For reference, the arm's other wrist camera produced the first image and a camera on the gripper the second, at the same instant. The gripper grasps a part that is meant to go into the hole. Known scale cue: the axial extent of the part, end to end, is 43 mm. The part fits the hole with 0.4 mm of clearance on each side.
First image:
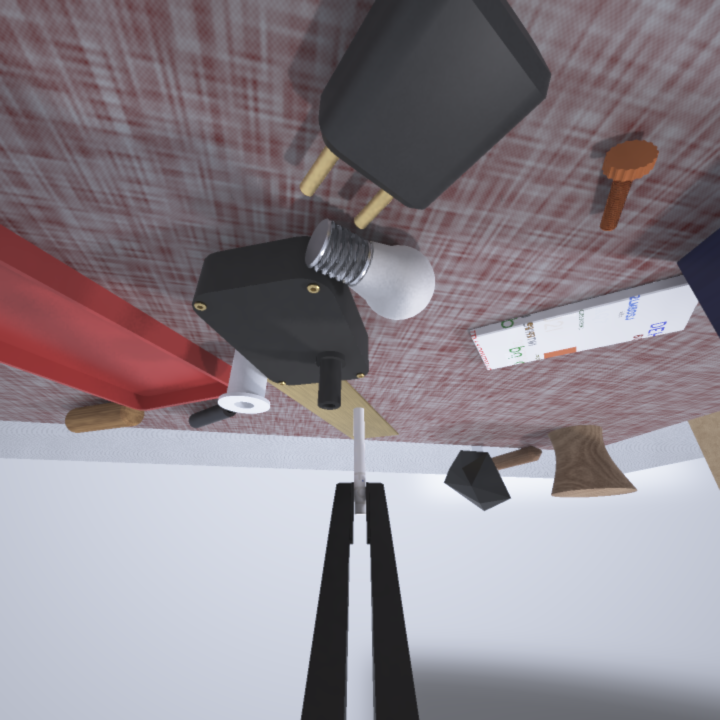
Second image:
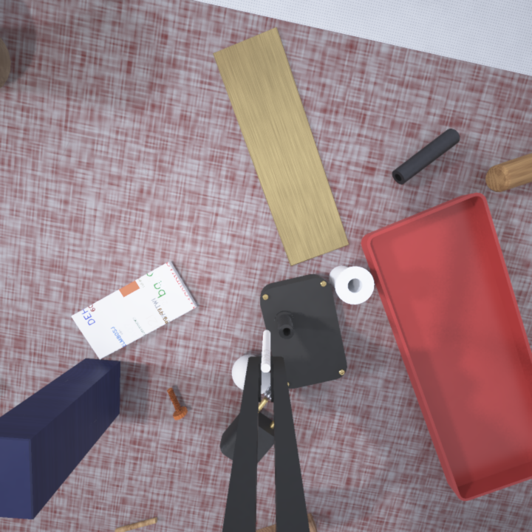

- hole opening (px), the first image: [329, 406]
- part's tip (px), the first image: [358, 409]
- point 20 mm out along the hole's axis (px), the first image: [327, 450]
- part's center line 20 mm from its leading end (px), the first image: [359, 454]
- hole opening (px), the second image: [286, 331]
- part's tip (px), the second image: [266, 333]
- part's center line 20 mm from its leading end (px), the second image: [266, 347]
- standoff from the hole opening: 1.6 mm
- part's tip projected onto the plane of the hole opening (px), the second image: [266, 332]
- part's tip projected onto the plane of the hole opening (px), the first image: [358, 405]
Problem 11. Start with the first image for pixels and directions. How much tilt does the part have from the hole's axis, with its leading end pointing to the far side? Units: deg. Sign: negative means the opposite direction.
1
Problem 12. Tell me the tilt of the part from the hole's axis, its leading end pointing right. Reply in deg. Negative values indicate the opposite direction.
-1
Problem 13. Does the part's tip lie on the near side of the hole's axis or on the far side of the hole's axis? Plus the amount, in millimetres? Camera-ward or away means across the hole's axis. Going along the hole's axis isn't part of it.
near side, 1.0 mm
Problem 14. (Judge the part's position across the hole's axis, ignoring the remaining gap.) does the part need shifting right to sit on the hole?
no
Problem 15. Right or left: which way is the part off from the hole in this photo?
It's off to the right.
